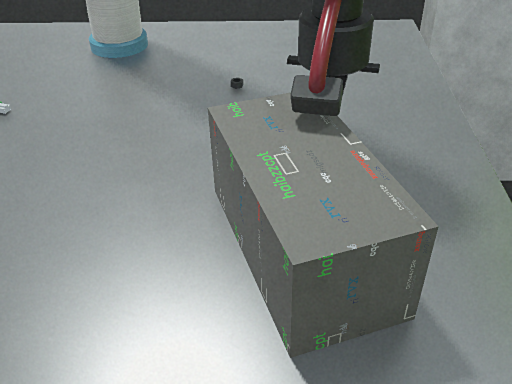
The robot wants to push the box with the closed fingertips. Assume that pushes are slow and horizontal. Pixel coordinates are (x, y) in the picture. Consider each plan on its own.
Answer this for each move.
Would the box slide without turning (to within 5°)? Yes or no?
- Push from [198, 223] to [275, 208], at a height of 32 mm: No
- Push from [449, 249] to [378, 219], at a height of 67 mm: No
